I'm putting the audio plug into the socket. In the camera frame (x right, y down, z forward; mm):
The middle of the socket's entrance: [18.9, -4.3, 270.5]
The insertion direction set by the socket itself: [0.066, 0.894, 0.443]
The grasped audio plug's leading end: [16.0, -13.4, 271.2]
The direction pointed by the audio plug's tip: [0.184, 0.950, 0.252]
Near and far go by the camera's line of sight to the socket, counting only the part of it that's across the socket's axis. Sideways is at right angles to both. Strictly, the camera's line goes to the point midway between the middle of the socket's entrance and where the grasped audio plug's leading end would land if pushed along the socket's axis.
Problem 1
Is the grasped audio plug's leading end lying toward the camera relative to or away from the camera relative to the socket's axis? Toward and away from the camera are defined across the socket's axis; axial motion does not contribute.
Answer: away
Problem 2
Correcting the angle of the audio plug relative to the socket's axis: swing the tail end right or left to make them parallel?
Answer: right
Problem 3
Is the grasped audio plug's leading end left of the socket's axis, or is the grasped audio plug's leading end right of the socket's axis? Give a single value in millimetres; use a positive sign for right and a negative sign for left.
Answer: -3
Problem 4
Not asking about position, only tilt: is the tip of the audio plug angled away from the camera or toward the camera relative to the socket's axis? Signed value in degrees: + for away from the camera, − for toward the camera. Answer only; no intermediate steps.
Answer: -11
